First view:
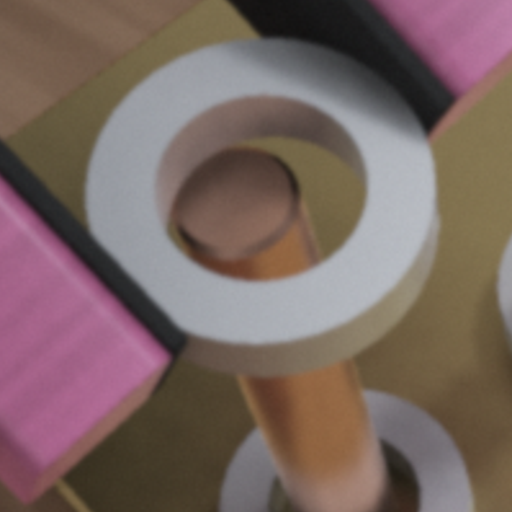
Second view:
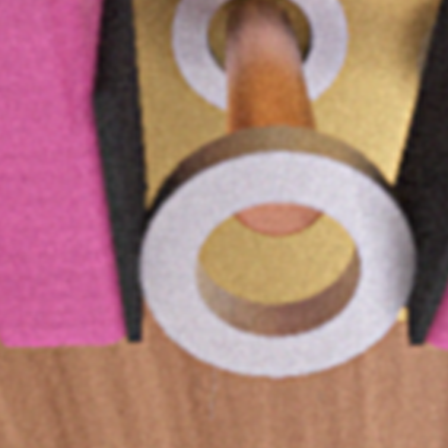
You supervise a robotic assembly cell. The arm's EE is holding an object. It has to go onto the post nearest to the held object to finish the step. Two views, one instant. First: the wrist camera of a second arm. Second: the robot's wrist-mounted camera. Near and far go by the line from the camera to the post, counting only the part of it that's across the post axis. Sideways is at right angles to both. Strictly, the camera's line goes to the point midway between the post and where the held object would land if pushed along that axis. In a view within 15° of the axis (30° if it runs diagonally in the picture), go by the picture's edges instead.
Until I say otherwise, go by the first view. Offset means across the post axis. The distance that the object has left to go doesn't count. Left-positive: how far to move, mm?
2 mm
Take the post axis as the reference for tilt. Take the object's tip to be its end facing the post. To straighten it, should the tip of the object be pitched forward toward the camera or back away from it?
The tip should be pitched forward toward the camera.
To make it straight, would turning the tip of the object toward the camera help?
Yes
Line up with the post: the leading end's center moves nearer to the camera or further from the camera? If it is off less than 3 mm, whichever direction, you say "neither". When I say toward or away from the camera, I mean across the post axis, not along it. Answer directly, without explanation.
further
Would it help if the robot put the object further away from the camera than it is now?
Yes
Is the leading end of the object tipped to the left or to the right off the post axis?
left
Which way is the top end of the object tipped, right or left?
It's tipped right.
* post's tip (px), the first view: (233, 197)
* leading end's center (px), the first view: (271, 226)
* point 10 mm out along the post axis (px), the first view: (204, 118)
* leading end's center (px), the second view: (275, 240)
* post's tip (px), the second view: (278, 193)
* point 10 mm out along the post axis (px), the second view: (284, 243)
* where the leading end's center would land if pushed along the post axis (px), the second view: (274, 235)
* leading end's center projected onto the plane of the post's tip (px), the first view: (273, 234)
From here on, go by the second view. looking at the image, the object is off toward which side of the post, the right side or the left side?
the left side
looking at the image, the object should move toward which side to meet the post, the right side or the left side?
the right side
